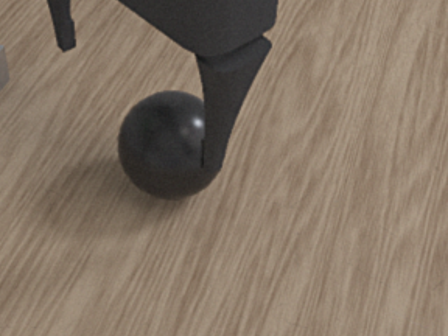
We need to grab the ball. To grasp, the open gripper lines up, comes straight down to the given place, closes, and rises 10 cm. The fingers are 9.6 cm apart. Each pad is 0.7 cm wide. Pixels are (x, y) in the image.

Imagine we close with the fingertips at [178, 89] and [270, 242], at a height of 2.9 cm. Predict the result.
A finger catches its edge, and pushes it aside.
